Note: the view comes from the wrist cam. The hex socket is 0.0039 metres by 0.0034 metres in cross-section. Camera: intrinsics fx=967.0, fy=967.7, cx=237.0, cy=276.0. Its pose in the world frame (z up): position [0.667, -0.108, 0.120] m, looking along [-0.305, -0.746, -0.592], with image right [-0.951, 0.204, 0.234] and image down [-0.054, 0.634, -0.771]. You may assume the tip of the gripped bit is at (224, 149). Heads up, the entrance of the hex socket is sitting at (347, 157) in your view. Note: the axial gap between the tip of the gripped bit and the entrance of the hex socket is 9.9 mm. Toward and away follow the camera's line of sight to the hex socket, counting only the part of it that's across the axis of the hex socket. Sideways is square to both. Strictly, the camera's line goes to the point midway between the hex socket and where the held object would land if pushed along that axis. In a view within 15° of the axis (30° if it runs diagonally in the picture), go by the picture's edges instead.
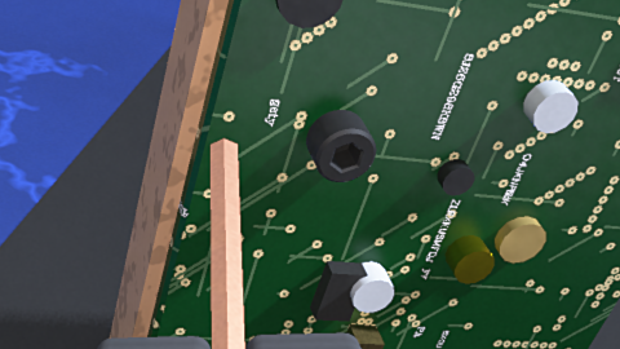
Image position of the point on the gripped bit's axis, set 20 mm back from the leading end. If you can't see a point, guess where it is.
(227, 291)
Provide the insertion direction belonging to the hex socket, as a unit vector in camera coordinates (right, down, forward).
[-0.20, -0.63, 0.75]
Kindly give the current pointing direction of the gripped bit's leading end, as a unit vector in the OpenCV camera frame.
[-0.02, -0.74, 0.68]
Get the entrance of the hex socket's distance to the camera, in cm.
12.0 cm
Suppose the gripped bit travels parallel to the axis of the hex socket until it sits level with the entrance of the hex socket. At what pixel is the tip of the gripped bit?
(207, 102)
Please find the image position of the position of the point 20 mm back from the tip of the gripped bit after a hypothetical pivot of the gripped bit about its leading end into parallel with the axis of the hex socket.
(267, 268)
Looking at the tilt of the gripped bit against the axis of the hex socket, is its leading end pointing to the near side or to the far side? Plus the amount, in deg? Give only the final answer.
near side, 3 deg
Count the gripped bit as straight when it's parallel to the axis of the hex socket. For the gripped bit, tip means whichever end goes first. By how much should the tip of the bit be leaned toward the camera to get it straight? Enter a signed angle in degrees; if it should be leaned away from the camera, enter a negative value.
-3°
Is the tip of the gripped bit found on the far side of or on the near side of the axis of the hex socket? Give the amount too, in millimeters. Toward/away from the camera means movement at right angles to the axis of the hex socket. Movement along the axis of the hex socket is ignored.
near side, 15.5 mm
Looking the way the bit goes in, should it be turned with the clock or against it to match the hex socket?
With it
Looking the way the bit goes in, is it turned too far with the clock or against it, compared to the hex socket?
Against it
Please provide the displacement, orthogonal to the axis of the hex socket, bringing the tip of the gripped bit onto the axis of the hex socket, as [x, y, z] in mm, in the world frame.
[-19.0, 0.0, -5.4]
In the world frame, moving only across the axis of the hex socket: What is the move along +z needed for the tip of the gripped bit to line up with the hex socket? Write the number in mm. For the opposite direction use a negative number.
-5.4
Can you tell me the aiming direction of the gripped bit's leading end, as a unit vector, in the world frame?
[-0.15, -0.98, 0.16]
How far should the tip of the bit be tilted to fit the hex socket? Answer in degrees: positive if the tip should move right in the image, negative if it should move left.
-12°
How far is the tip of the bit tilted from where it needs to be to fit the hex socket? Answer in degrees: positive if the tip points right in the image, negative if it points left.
+12°
